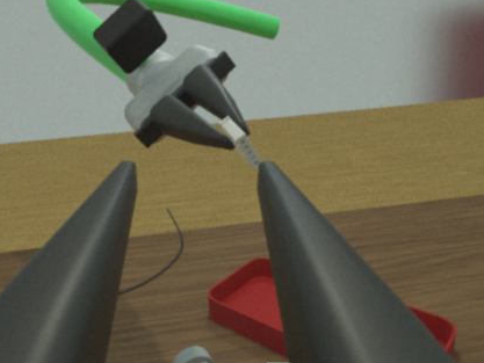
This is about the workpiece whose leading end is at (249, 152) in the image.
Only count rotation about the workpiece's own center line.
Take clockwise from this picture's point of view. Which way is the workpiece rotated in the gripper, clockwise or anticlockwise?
clockwise

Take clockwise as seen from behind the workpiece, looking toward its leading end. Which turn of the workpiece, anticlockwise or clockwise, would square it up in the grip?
clockwise

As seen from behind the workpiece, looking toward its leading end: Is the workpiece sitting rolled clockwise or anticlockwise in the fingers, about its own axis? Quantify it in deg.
anticlockwise, 5°

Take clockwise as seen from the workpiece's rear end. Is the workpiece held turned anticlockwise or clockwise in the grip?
anticlockwise
